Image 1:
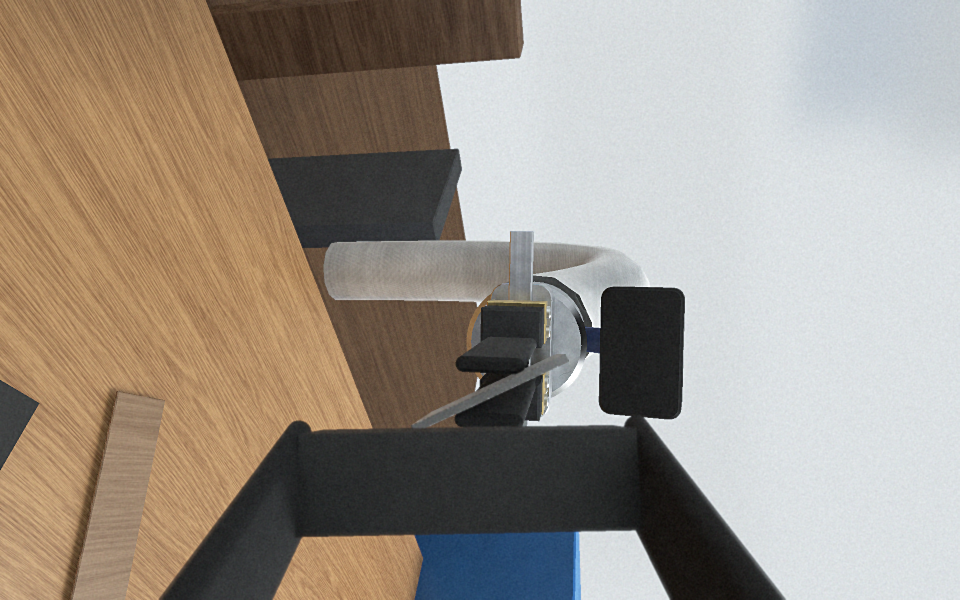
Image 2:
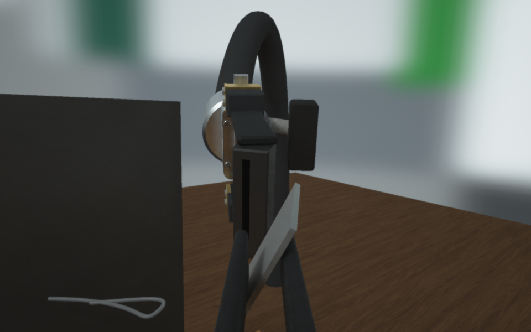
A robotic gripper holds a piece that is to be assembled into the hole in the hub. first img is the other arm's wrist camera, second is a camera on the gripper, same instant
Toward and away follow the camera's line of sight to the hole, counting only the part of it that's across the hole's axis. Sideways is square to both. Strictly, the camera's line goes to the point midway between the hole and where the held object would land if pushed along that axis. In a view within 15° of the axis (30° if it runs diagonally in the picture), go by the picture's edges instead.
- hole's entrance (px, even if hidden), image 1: (484,479)
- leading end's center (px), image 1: (489,393)
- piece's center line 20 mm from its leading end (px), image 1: (492,389)
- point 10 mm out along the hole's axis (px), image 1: (483,473)
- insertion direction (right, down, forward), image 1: [0.02, -0.17, -0.99]
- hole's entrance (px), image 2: (245,202)
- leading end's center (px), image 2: (273,226)
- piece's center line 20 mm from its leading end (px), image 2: (268,251)
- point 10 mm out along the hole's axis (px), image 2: (240,211)
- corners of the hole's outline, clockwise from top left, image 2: (242,159), (249,159), (249,241), (242,240)
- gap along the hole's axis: 21.9 mm
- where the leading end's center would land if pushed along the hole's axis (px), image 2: (282,202)
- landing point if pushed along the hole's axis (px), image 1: (493,392)

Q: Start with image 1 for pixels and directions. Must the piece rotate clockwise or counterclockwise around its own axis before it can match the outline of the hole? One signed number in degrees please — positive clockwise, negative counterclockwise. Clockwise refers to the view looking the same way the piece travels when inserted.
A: -24

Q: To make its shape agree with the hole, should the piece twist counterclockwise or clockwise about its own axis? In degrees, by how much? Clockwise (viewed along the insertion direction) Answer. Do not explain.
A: 24 deg counterclockwise

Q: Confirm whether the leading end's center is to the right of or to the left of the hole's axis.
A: right

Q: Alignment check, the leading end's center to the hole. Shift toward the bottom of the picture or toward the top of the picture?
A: down

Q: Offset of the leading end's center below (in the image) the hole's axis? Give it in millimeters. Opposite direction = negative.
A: -18.0

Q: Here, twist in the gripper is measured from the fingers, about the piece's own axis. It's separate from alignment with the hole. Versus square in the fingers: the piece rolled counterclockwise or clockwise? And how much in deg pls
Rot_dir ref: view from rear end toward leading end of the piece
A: 26 deg clockwise

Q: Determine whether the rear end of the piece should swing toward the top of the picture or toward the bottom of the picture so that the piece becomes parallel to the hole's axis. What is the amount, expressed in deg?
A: 4 deg down

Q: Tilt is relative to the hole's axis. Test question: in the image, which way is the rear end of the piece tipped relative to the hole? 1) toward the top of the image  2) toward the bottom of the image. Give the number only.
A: 1

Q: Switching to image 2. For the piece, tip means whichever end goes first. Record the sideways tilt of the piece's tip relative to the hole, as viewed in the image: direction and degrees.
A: Left, 2°
